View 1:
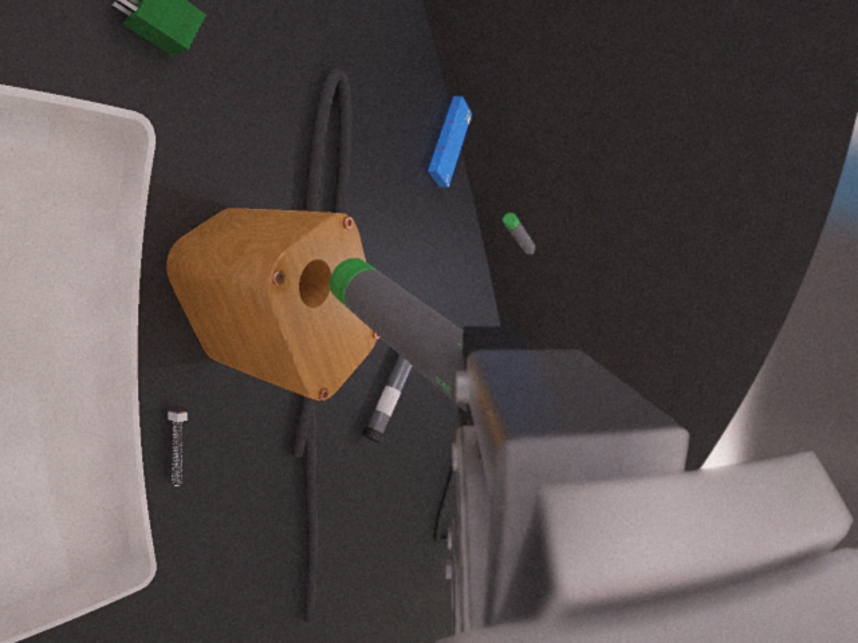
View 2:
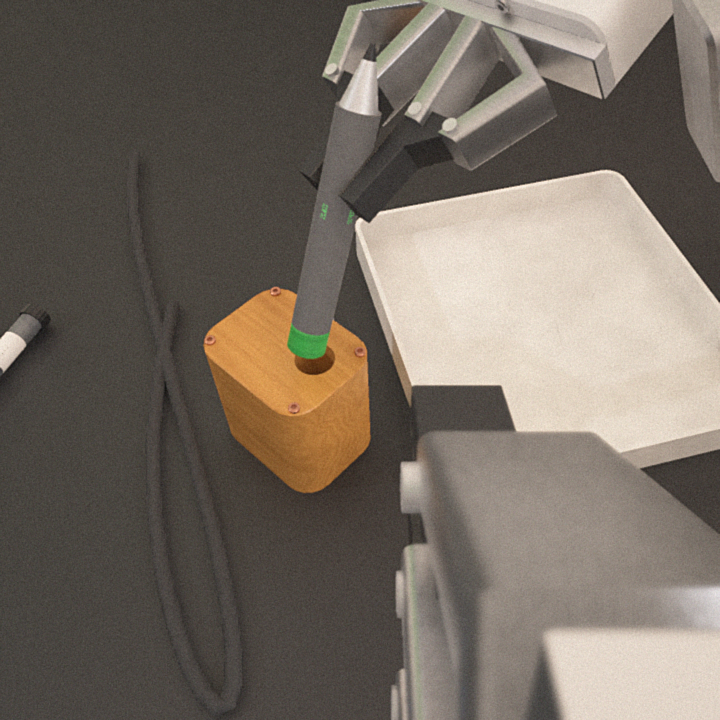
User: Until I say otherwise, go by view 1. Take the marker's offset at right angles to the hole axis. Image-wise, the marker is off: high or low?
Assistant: High
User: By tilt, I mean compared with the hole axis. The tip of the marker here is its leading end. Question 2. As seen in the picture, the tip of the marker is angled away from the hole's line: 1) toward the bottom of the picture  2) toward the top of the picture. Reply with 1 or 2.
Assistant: 2
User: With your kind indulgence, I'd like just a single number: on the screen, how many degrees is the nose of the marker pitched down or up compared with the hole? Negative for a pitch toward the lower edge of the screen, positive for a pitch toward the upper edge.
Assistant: +17.5°
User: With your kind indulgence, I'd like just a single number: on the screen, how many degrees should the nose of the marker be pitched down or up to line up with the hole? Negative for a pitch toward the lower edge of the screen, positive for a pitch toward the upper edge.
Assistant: -17.5°
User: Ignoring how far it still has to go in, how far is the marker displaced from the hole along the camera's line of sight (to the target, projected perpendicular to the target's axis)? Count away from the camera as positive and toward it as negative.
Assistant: +2.9 mm
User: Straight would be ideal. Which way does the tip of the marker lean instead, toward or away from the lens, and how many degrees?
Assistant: Away from the lens, 18.1°
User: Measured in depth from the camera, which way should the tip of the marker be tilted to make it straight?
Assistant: Toward the camera
